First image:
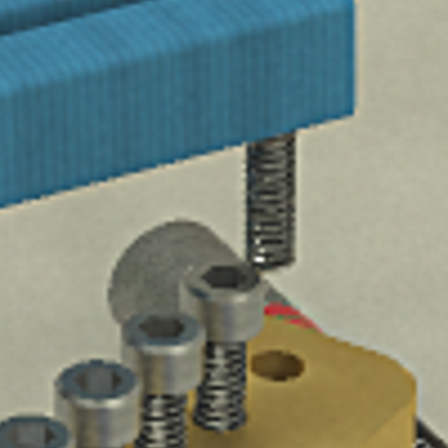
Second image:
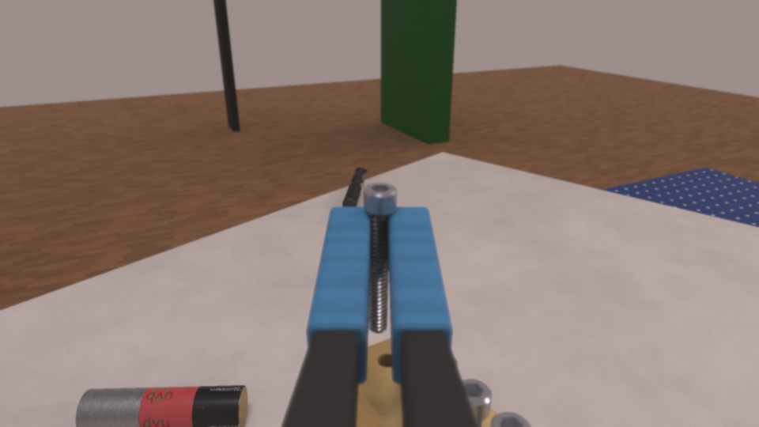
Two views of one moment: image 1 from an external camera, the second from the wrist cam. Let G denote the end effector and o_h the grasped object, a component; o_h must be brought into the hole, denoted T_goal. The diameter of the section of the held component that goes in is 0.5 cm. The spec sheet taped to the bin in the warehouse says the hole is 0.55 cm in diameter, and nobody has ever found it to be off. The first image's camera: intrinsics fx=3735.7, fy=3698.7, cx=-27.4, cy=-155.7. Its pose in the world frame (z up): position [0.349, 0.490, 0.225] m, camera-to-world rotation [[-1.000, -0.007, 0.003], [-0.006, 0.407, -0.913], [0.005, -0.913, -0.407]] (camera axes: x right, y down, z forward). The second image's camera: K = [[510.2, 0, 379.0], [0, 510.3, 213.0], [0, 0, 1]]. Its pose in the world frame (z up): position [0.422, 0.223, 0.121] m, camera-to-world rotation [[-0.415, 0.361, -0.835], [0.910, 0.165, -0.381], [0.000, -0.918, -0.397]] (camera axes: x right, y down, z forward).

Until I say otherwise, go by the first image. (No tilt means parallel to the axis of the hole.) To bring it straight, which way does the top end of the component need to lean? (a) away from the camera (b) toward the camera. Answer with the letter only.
a

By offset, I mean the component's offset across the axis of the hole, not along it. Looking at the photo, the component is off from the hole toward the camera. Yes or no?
No

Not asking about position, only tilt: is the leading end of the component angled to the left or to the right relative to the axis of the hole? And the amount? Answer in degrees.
2 degrees right

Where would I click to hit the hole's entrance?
(276, 365)

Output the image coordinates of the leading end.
(269, 261)

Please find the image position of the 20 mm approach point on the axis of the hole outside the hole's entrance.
(284, 186)

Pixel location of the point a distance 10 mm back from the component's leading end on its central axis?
(270, 173)

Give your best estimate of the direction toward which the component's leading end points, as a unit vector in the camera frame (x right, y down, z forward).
[0.03, 0.90, 0.44]

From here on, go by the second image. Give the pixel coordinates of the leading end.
(377, 328)

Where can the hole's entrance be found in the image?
(387, 360)

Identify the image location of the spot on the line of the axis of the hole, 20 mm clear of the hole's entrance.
(388, 296)

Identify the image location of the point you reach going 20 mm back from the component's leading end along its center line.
(379, 262)

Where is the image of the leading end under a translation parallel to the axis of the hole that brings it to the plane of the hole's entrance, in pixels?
(378, 360)

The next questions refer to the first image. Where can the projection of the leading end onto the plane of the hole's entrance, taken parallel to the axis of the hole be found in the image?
(265, 352)
